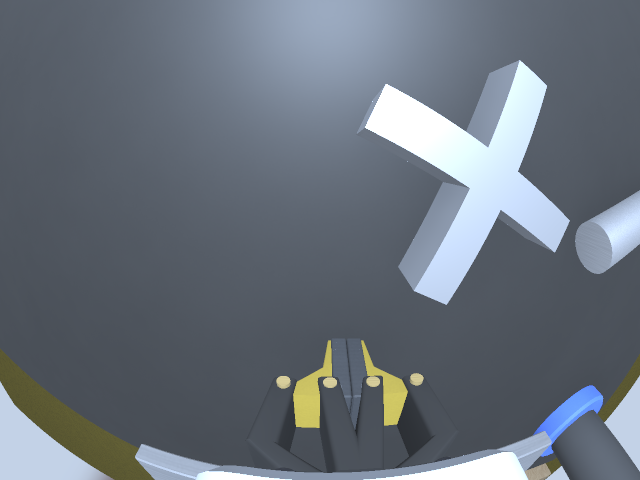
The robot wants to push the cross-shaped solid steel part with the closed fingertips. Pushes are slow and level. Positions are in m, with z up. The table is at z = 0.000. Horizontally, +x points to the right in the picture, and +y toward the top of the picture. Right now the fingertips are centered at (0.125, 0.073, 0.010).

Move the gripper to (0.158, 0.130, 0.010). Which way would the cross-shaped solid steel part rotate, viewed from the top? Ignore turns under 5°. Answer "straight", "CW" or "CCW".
straight
